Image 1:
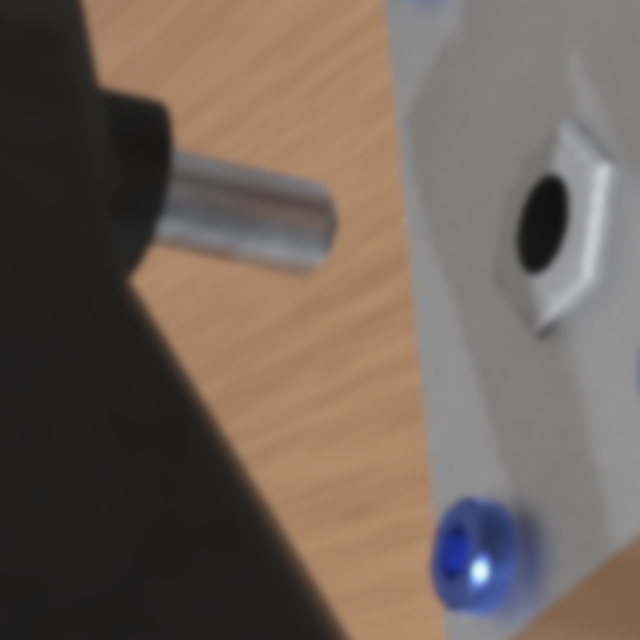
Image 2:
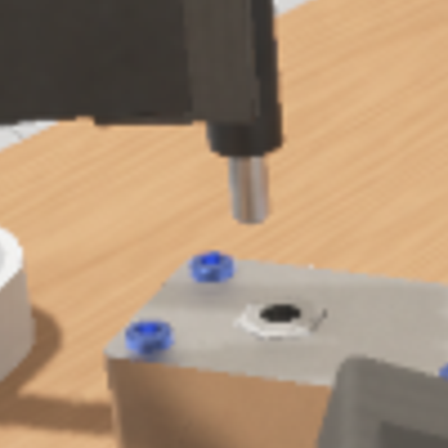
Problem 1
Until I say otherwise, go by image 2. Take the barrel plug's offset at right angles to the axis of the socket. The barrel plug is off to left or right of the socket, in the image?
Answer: Left

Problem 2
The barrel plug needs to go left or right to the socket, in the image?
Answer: Right

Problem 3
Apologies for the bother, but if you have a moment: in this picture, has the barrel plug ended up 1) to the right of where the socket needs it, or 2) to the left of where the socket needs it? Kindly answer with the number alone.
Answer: 2

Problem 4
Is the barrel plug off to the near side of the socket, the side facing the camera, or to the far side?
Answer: far

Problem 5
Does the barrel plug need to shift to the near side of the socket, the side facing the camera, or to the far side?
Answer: near

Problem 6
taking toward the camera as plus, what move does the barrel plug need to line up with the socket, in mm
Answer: +2.1 mm
